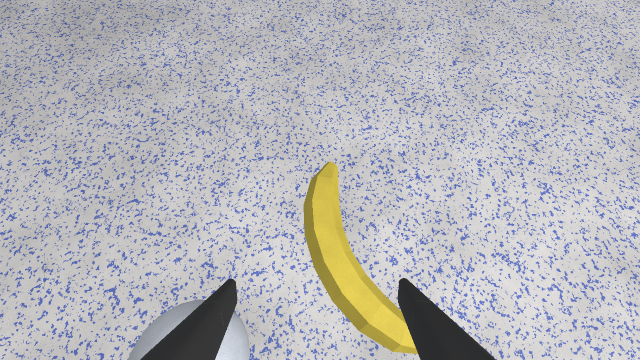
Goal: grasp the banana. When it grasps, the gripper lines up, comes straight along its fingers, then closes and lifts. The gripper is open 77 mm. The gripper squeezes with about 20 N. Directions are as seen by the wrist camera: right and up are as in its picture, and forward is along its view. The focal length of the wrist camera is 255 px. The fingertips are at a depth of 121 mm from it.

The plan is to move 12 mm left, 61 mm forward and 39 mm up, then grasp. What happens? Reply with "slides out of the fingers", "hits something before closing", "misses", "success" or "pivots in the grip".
misses
